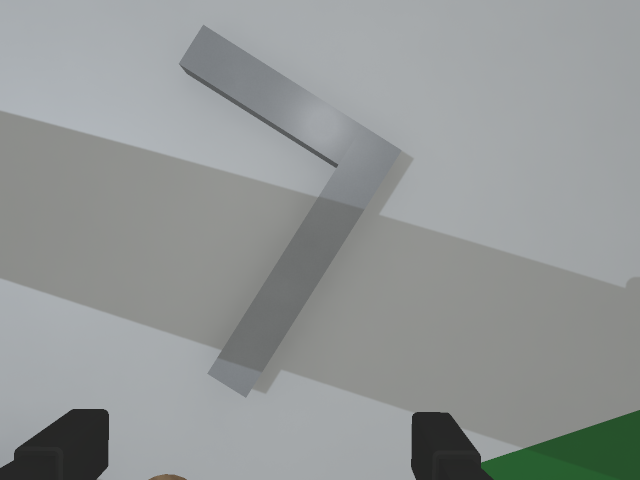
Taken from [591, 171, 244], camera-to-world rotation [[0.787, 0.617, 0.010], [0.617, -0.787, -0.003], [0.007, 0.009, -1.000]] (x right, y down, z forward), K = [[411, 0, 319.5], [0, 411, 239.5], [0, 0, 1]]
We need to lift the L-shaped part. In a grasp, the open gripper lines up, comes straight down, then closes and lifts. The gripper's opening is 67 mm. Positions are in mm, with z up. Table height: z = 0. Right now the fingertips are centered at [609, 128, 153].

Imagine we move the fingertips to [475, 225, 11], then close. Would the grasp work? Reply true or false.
false
